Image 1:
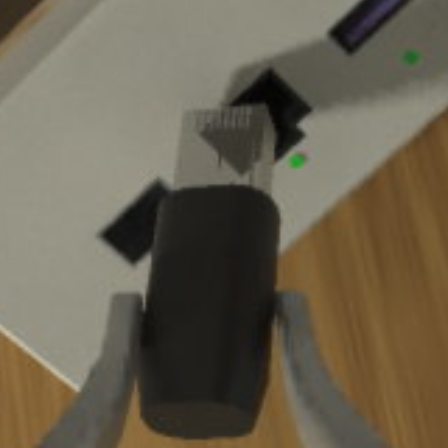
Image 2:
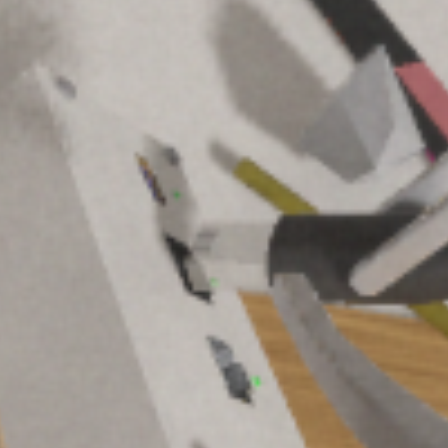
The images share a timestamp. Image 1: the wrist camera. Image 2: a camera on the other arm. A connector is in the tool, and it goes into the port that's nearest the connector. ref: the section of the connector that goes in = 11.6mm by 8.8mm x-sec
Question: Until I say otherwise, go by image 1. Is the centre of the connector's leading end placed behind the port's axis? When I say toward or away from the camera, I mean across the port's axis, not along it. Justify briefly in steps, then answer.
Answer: Image 1: tip at [230, 121], port at [255, 121]
Image 2: tip at [196, 256], port at [187, 268]
Let g be the gap along the axis, d the offset away from image 1's camera, and s the offset to the right in image 1
s ≈ -3.3 mm
In image 1 it looks -1.4 mm out along the axis: 0.36 g + 0.93 d + 0.03 s = -1.4
In image 2 it looks 2.6 mm out along the axis: 0.94 g + 0.18 d + 0.29 s = 2.6
Solving: g = 4.4 mm, d = -3.1 mm
=> no
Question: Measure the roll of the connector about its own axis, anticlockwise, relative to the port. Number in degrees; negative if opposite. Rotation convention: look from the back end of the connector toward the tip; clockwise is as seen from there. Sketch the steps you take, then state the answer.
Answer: Across its tip, its midline runs from [190, 124] to [271, 117]
Matched to the port, that would run from [200, 136] to [261, 104]
So it's rolled about 29° clockwise
=> -29
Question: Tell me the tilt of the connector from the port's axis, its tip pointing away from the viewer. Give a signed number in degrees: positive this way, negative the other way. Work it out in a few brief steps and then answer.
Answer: Tip at [230, 121]
30 mm back along its center line: [209, 310]
If it were straight, that would be at [259, 208]
The difference has a component of 99.0 px away from the viewer
At about 7.51 px/mm, that's 99.0 / 7.51 = 13.2 mm
Its back end leans asin(13.2 / 30) = 26° that way, so its tip points toward the viewer
=> -26
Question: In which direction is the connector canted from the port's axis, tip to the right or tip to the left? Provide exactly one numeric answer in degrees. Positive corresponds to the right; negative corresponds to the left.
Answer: 20
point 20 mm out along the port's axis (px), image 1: [276, 174]
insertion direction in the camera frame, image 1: [-0.11, -0.39, 0.92]
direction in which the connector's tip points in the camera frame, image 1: [0.09, -0.81, 0.57]
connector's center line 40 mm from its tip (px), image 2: [429, 259]
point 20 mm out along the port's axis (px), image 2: [273, 208]
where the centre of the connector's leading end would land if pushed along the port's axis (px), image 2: [177, 269]
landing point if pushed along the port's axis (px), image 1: [226, 110]
